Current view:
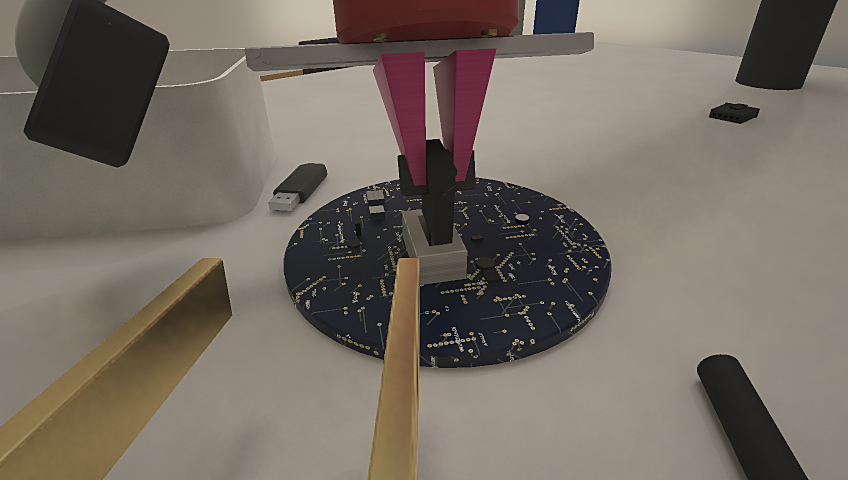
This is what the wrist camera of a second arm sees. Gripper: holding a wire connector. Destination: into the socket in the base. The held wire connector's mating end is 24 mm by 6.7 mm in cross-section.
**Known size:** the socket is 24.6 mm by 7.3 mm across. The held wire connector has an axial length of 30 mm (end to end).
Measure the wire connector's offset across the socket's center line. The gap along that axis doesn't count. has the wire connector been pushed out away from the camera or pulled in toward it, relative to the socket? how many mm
pulled in toward the camera, 5.7 mm
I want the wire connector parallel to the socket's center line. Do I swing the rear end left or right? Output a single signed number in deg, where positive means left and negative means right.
1.0
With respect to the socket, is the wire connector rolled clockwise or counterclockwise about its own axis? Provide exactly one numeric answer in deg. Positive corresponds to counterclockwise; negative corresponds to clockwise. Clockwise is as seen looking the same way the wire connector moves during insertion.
0.0
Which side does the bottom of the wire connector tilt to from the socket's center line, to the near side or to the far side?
Far side
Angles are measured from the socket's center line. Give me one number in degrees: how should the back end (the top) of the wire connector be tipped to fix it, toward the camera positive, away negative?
-4.3°
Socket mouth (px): (431,229)
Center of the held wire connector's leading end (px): (436,226)
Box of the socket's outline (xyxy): [417, 213, 448, 246]
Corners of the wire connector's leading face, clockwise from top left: (421,210), (437,209), (452,243), (434,245)
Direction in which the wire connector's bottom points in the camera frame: [0.00, 0.81, 0.59]
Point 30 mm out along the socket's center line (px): (431,157)
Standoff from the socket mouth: 4.5 mm
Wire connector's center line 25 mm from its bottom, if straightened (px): (435,164)
